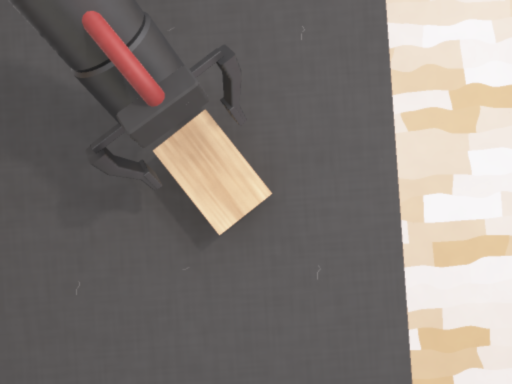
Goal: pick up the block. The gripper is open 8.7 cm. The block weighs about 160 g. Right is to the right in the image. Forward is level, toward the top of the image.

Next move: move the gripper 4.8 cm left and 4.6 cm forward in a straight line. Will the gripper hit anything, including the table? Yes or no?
No
